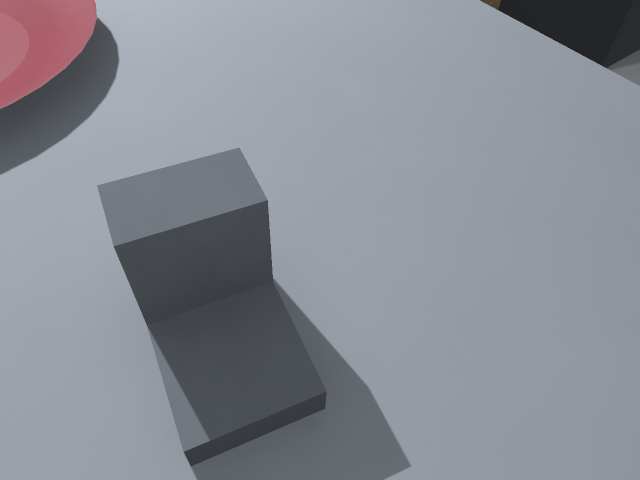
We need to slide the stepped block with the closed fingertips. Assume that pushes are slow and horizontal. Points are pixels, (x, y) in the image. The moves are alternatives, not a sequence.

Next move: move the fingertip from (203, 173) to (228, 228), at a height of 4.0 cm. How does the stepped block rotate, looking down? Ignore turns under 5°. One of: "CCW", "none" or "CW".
CW

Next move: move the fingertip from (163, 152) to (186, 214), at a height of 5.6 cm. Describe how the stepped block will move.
It slides along with almost no turn.

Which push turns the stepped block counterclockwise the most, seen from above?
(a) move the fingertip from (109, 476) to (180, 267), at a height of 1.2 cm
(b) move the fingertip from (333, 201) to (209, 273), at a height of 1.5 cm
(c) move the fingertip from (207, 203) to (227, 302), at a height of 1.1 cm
(b)

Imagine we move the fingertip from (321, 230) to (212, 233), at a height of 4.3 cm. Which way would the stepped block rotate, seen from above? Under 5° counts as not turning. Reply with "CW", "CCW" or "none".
CCW

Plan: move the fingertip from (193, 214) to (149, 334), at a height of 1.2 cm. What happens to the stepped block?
It slides, and turns counterclockwise by about 25° (seen from above).

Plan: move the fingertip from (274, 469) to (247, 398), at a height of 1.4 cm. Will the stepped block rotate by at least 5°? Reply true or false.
false
